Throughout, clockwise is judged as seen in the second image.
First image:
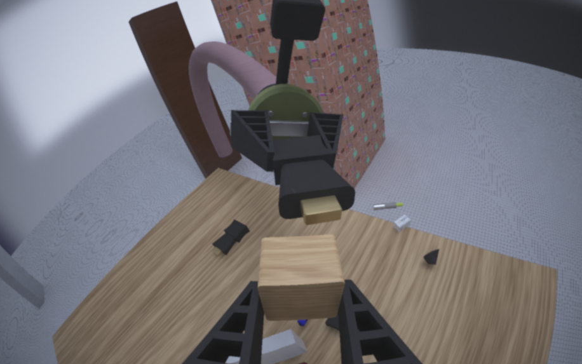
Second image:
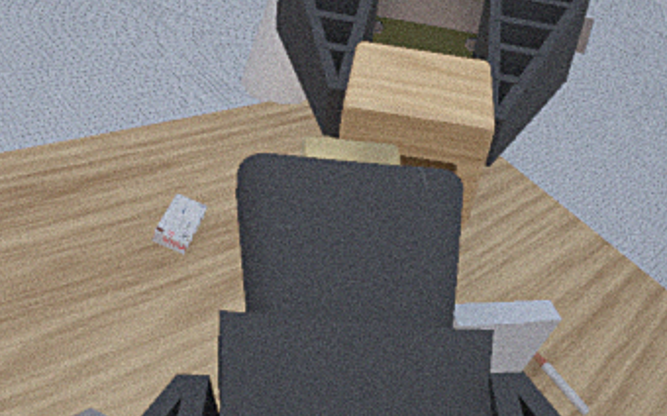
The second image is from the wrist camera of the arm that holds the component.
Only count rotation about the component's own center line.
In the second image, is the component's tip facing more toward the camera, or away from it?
Away

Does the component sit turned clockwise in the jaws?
Yes
